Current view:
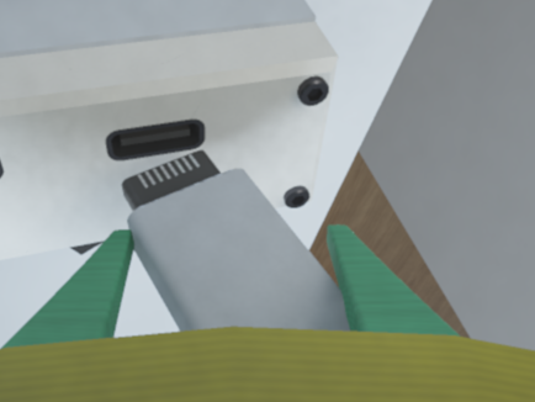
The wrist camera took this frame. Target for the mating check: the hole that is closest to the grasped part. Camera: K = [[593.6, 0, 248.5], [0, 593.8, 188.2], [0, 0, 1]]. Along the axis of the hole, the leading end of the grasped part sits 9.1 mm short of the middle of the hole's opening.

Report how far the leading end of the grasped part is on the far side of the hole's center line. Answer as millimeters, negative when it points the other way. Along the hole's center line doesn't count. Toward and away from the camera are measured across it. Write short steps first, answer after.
Tip at (164, 173), hole at (156, 140)
Gap along the axis ≈ 9.1 mm
Pushed straight in, it lands at (155, 140)
Its miss has a component of 0.1 px closer to the camera
Scale that way ≈ 3.89 px/mm
Offset = 0.1 / 3.89 = 0.0 mm
So: 0.0

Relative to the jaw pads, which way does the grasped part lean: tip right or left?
Left

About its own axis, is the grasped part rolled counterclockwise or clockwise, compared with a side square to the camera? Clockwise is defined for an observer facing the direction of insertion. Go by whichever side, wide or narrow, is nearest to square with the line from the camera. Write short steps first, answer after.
Across its tip, its midline runs from (122, 190) to (205, 157)
Square to the camera, that would run from (126, 198) to (202, 148)
So it's rolled about 18° clockwise
So: Clockwise

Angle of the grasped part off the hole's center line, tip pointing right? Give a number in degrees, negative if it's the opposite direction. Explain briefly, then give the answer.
Tip at (164, 173)
30 mm back along its center line: (248, 296)
If it were straight, that would be at (202, 312)
The difference has a component of 49.5 px right
At about 6.64 px/mm, that's 49.5 / 6.64 = 7.5 mm
Its tail end leans asin(7.5 / 30) = 14° that way, so its tip points left
So: -14

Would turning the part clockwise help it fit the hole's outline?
Yes.

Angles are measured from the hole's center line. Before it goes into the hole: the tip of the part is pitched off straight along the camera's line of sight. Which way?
Toward the lens

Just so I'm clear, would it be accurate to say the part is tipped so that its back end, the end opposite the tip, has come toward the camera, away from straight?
No

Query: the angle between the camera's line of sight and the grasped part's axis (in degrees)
49°

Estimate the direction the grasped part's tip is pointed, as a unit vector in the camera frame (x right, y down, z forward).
[-0.51, -0.65, 0.57]

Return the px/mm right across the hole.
5.3
